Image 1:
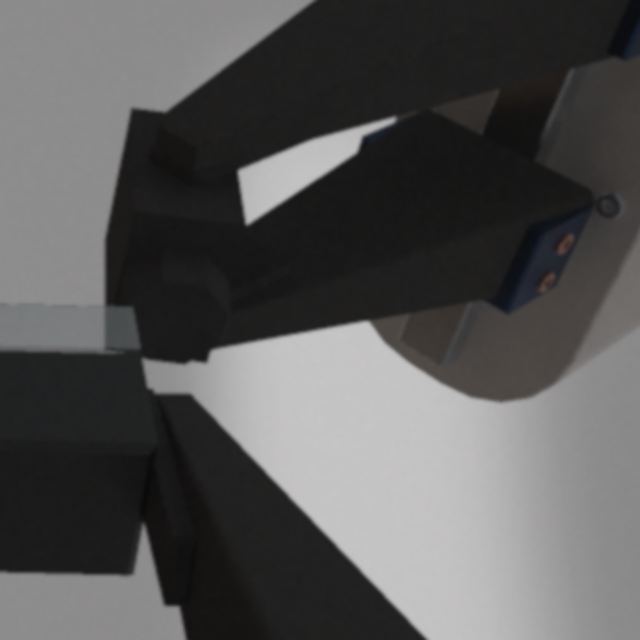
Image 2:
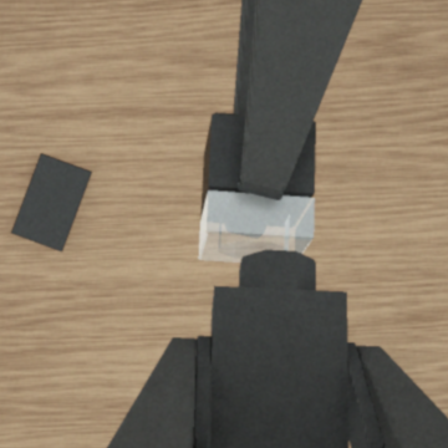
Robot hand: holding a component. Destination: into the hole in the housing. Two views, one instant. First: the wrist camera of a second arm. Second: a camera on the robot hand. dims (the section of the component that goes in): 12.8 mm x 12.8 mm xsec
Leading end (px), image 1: (174, 324)
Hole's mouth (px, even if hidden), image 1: (39, 369)
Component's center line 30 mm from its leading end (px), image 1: (166, 195)
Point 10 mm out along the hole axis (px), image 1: (34, 318)
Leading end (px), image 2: (276, 262)
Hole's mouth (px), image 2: (252, 250)
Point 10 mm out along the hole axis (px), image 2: (251, 301)
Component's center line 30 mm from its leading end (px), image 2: (274, 435)
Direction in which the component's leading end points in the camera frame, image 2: [0.04, -0.96, 0.29]
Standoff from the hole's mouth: 6.7 mm
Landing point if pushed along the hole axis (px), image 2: (278, 225)
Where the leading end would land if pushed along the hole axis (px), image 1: (182, 358)
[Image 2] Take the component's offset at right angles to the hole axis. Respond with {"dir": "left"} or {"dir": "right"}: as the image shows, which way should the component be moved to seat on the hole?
{"dir": "left"}
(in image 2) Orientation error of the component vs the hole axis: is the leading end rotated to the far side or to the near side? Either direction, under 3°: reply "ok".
Far side
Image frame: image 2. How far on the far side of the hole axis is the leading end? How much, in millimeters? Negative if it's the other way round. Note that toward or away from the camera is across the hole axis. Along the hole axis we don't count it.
-16.3
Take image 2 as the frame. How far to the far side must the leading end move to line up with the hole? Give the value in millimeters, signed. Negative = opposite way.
+16.3
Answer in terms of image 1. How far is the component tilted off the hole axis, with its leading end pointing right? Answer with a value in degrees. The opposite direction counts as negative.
-5
